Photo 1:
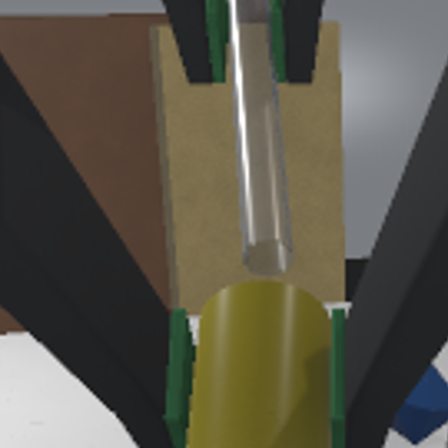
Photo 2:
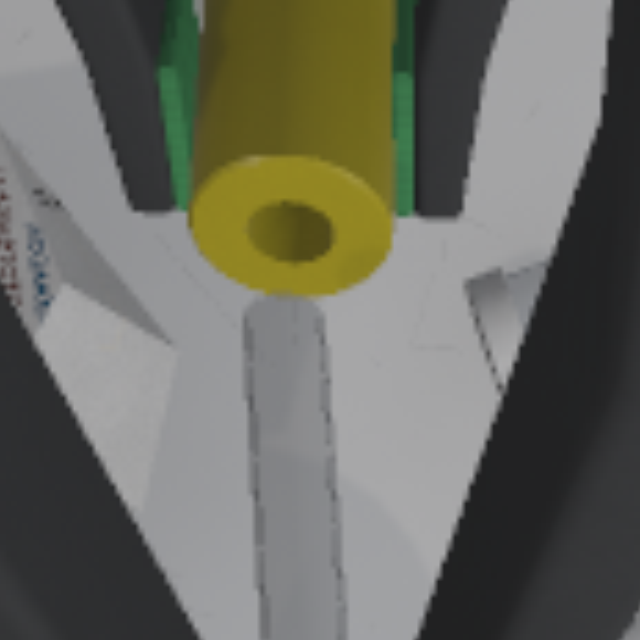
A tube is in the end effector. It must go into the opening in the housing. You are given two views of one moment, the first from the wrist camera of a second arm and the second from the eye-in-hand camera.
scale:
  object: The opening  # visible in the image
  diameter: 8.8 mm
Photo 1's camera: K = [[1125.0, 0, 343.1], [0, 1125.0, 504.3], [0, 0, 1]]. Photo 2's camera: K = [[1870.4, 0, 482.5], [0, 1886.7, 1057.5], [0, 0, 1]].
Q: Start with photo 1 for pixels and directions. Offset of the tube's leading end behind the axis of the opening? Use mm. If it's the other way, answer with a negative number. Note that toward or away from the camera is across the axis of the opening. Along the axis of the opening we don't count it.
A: -2
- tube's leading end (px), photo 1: (268, 258)
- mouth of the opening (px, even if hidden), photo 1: (266, 326)
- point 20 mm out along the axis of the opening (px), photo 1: (271, 233)
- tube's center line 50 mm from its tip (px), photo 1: (252, 59)
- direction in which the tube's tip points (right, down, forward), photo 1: [0.09, 0.83, -0.55]
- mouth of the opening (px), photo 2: (290, 233)
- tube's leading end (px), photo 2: (283, 320)
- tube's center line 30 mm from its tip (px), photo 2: (302, 601)
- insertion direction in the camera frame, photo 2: [0.01, -0.96, 0.27]
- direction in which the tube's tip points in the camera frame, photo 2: [-0.09, -0.96, 0.27]
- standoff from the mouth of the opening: 12 mm
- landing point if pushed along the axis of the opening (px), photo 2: (288, 215)
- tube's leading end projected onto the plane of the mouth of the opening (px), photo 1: (265, 315)
